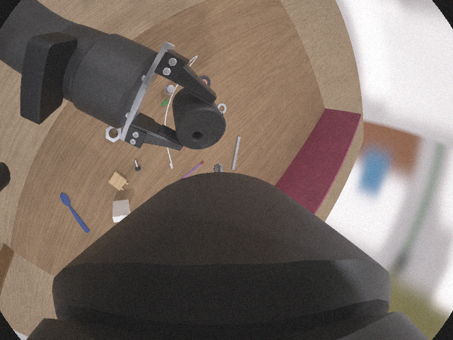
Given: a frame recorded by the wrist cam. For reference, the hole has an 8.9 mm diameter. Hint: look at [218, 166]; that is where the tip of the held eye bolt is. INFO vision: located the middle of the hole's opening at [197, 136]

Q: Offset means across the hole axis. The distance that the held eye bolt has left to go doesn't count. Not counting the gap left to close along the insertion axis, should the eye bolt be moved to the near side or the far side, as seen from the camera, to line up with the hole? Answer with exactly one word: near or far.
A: near
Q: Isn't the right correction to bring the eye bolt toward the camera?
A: Yes
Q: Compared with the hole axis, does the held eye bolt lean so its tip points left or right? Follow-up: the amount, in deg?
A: Can't tell exactly from this view: somewhere between 16.0° left and 25.0° right. A closer look or another angle would help.
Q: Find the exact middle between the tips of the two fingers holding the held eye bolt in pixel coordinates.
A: [220, 209]
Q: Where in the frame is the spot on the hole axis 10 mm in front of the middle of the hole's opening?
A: [199, 143]
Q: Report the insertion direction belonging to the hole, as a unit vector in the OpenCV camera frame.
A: [-0.32, -0.73, 0.61]
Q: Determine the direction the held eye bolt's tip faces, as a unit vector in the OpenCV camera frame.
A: [-0.03, -0.79, 0.61]
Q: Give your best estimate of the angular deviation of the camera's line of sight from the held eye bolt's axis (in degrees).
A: 51.1°
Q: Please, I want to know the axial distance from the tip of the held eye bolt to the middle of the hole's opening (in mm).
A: 25.0 mm
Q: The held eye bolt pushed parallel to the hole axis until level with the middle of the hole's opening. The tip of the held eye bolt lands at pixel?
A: [210, 147]
